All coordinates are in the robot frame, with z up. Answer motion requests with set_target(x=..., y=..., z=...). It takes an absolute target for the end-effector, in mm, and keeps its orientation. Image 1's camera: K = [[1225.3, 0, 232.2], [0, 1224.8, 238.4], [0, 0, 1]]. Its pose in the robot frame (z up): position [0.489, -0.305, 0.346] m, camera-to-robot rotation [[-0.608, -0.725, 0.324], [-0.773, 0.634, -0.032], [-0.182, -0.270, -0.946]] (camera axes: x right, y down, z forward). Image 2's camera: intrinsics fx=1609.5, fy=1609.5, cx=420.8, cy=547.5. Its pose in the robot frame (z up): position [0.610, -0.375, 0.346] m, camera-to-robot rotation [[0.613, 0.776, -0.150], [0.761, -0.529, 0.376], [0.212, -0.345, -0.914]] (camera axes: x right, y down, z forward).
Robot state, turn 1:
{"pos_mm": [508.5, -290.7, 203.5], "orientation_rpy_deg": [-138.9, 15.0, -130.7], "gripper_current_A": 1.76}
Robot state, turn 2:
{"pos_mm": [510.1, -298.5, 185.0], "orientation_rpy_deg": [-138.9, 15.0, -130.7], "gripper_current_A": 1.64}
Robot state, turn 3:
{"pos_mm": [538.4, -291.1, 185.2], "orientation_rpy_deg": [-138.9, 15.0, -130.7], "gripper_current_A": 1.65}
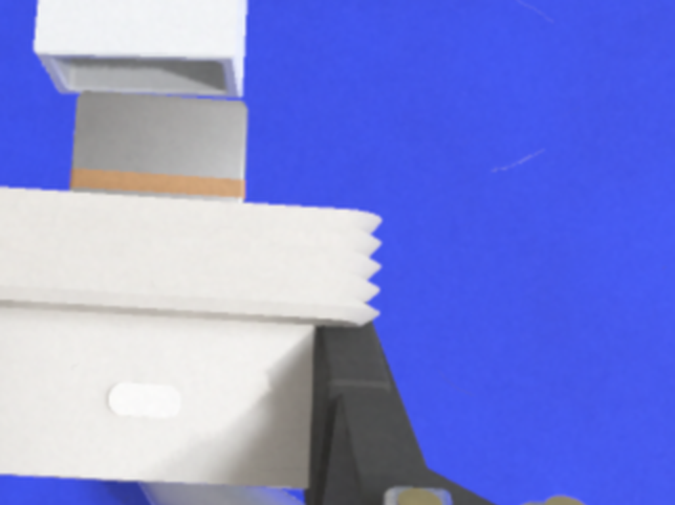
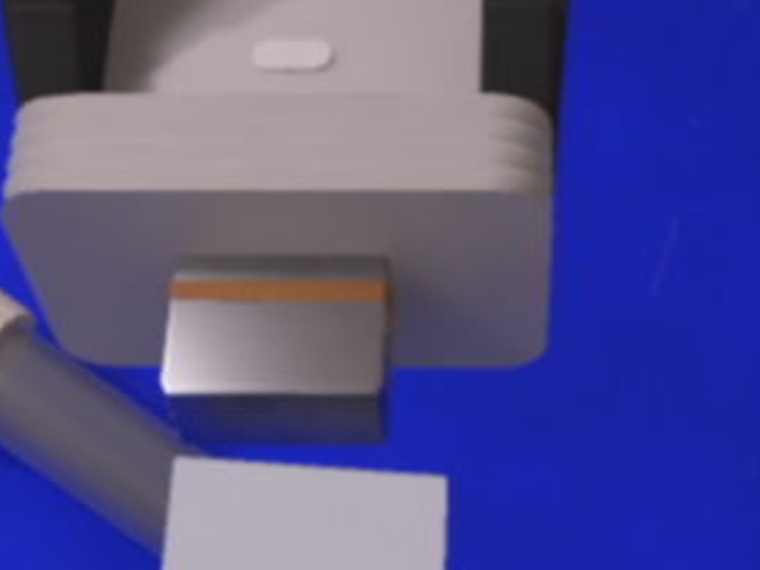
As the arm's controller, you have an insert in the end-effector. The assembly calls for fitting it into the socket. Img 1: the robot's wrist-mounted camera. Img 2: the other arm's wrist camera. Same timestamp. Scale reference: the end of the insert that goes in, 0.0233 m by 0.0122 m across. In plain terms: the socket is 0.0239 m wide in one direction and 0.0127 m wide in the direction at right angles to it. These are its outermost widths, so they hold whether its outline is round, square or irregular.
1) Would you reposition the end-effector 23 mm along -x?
set_target(x=515.4, y=-291.1, z=185.2)
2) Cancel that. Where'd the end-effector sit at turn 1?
[508.5, -290.7, 203.5]
